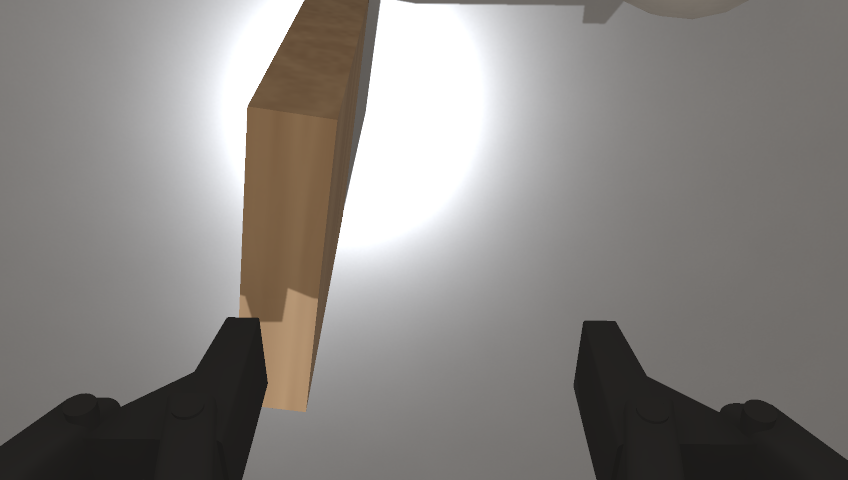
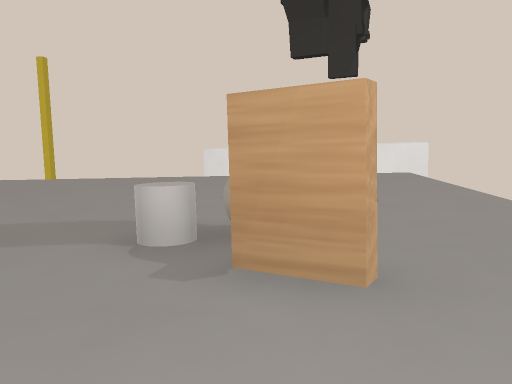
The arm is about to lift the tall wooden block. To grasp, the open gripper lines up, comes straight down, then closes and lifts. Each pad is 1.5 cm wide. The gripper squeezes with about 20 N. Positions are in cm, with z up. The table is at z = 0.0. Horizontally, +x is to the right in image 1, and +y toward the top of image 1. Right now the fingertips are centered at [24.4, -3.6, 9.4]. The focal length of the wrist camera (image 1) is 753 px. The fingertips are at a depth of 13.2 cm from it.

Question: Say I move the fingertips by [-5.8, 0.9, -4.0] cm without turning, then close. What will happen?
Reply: A finger hits the tall wooden block on the way in.

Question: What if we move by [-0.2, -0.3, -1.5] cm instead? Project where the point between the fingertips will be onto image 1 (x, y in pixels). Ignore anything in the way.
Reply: [408, 313]

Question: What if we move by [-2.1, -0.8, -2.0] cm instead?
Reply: [319, 317]
